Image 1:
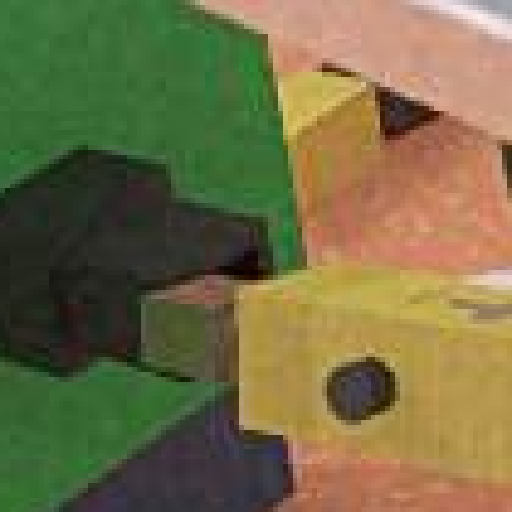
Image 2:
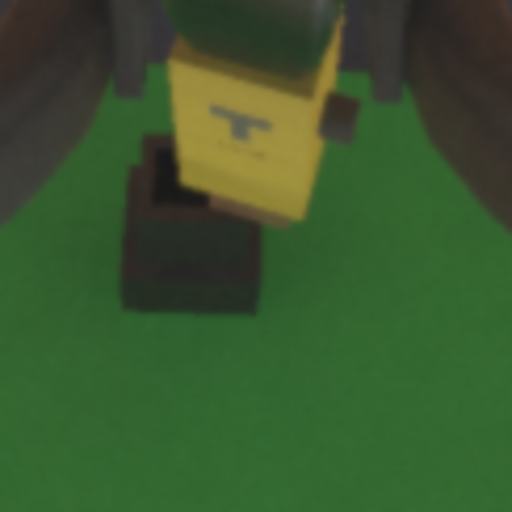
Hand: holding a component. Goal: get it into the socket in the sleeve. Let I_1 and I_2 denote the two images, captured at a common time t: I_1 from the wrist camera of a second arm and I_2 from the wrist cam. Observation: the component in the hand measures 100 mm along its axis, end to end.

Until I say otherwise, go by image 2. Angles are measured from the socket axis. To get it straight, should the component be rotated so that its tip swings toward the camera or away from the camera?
Toward the camera
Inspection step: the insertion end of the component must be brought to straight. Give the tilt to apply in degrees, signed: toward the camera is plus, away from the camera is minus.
2°
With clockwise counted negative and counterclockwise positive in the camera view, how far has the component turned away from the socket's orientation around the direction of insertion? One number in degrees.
-16°
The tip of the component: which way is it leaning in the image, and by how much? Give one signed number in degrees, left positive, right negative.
-3°
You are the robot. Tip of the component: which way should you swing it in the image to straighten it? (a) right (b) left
b
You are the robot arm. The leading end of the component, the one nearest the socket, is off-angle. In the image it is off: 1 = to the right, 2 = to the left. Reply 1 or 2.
1
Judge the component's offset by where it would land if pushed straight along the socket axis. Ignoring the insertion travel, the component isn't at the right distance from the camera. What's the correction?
Move it farther from the camera.
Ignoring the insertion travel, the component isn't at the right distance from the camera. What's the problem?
It's too close to the camera.
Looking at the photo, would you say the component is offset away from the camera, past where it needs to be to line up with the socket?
No
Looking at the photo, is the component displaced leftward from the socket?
No
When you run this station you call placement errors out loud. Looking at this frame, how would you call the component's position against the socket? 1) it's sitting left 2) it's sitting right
2
